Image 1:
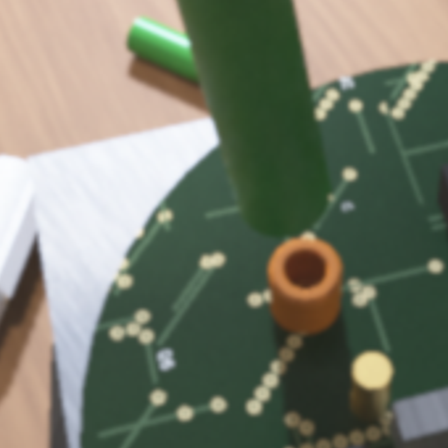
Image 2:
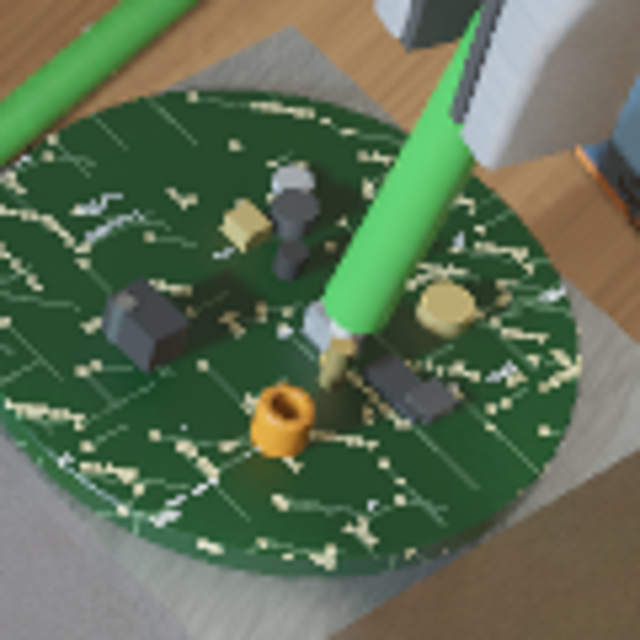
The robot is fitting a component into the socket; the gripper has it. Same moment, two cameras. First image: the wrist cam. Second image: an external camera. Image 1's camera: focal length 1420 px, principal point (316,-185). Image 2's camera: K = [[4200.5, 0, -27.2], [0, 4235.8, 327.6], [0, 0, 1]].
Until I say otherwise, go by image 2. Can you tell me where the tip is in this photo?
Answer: (342,330)
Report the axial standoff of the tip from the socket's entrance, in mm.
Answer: 15
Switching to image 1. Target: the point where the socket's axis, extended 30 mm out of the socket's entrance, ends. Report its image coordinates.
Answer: (308,92)
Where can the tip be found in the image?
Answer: (290,221)
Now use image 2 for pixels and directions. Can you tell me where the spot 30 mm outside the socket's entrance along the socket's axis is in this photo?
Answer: (332,253)
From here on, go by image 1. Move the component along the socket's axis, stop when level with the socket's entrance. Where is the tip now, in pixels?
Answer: (290,304)
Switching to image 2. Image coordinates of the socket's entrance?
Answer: (287,404)
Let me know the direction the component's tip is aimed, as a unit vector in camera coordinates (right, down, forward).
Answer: [-0.26, 0.58, 0.77]
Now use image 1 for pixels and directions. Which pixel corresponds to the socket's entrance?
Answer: (305,268)
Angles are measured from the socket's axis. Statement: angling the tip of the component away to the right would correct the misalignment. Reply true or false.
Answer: false
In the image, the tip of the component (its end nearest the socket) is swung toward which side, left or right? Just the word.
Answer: right
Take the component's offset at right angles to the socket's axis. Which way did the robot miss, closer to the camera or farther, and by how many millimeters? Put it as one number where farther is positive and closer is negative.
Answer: -4 mm
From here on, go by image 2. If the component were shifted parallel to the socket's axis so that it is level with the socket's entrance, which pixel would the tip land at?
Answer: (319,406)
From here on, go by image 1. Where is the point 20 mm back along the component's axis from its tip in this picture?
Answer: (262,109)
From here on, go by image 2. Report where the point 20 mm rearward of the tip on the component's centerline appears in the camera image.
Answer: (393,239)
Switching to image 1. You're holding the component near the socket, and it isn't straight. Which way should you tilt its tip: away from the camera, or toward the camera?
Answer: toward
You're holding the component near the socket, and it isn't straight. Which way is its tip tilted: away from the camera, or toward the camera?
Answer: away
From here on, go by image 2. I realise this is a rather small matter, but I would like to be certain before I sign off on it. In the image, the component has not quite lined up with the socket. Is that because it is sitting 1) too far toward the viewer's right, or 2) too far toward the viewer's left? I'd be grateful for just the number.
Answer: 1
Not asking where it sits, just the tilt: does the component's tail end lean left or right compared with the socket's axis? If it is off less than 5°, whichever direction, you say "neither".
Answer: right
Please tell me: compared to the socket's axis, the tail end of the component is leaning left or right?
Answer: right
